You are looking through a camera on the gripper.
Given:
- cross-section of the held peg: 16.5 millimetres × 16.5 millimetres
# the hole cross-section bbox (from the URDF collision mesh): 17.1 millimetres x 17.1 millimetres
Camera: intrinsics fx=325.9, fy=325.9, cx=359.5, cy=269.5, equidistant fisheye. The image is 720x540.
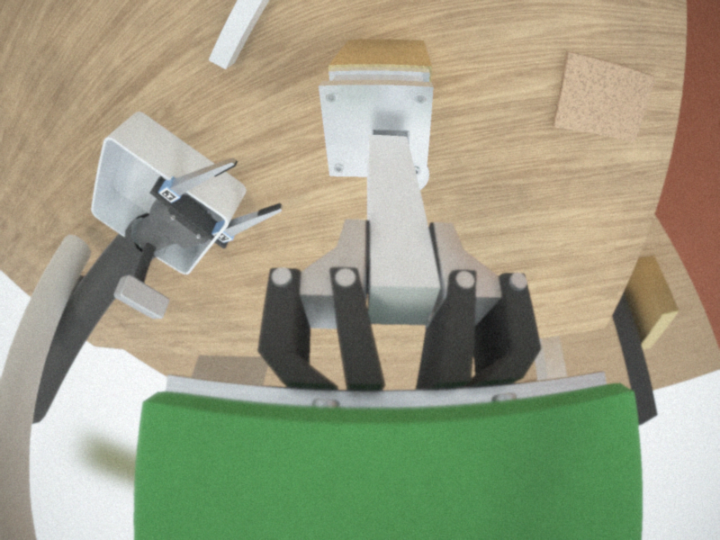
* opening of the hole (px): (390, 146)
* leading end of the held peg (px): (386, 152)
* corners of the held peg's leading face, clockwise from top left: (368, 134), (406, 136), (403, 168), (367, 167)
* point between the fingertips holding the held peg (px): (395, 244)
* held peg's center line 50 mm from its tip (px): (394, 223)
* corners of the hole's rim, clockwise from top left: (372, 130), (408, 131), (406, 161), (372, 160)
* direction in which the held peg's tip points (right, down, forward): [0.01, -0.74, 0.67]
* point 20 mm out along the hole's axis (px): (388, 168)
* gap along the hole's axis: 14.1 mm
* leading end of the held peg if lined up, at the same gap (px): (388, 161)
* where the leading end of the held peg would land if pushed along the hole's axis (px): (387, 137)

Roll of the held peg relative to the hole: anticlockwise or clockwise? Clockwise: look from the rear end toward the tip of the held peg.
clockwise

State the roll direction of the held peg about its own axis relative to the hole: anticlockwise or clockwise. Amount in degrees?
clockwise, 4 degrees

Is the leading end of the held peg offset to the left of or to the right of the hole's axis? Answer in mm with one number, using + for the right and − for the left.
-1.4

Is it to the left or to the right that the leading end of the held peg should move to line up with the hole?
right

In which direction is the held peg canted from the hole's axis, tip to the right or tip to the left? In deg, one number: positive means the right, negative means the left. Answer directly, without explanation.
-6

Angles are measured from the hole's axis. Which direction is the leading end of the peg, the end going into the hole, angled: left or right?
left

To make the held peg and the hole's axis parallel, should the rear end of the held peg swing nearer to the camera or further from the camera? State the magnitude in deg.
further, 4 degrees

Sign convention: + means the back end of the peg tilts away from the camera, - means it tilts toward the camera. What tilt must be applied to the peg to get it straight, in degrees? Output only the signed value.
+4

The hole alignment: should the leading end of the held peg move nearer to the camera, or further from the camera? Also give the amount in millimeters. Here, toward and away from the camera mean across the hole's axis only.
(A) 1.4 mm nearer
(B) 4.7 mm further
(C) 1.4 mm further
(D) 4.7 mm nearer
B

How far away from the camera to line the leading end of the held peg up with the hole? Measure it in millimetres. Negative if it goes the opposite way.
4.7
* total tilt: 7 degrees
